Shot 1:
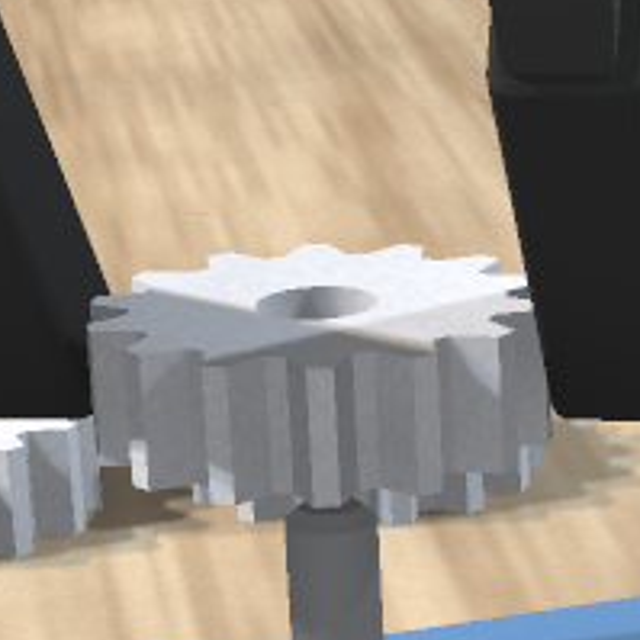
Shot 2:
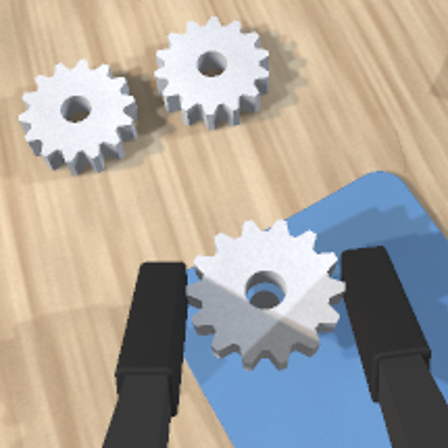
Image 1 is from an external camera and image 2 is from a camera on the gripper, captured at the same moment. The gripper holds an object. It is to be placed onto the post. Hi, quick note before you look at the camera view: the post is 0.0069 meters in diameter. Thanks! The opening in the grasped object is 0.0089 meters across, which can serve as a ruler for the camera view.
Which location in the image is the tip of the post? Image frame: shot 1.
[330, 505]

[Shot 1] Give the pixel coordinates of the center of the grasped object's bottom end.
[324, 435]

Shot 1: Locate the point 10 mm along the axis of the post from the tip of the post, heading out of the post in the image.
[322, 372]

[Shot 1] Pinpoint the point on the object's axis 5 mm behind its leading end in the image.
[320, 368]

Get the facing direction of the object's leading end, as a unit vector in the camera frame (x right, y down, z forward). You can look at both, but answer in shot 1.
[0.04, 0.90, 0.44]

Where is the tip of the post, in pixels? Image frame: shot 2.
[264, 303]

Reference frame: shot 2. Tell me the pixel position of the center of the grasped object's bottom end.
[265, 301]

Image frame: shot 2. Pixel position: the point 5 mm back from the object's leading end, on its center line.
[265, 295]

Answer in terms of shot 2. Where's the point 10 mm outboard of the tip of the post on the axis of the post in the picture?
[264, 292]

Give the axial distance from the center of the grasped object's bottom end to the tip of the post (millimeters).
6 mm

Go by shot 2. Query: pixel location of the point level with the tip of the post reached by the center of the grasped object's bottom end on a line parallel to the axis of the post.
[264, 307]

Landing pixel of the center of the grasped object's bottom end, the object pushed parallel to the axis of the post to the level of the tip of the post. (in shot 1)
[328, 509]

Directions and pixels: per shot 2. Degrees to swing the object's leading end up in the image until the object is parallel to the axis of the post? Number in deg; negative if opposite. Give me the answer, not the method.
0

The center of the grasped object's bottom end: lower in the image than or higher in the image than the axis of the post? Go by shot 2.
lower
